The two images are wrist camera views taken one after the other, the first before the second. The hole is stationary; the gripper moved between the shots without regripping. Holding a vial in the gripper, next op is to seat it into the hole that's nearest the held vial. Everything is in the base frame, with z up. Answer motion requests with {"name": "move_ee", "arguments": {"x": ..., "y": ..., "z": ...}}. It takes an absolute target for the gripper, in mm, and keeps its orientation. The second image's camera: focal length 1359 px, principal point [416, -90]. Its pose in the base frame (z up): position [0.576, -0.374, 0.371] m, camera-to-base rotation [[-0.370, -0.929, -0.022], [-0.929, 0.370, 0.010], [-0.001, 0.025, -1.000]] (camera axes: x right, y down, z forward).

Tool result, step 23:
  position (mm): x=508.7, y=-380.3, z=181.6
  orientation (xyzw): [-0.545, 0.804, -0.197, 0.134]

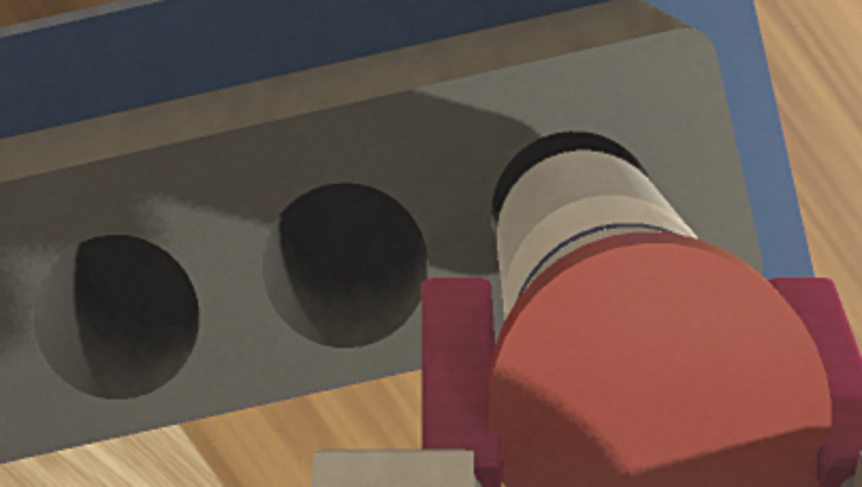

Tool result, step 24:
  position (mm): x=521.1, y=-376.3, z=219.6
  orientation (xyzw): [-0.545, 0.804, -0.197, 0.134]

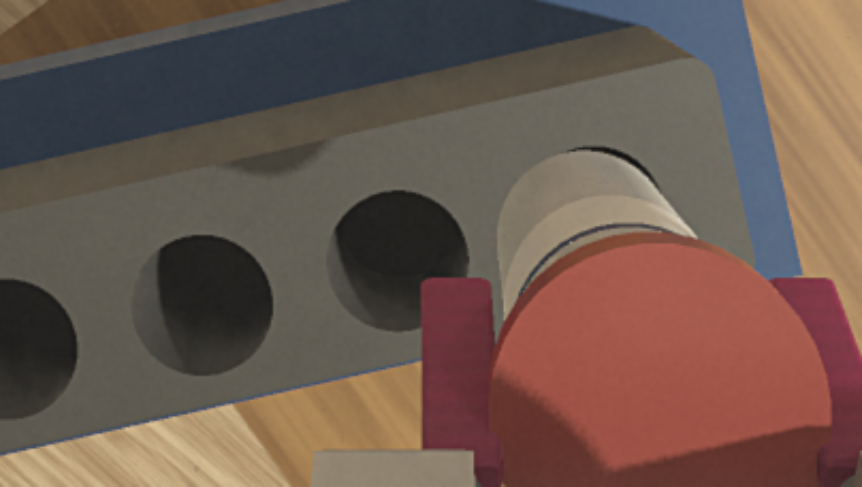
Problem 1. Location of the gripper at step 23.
x=508.7, y=-380.3, z=181.6
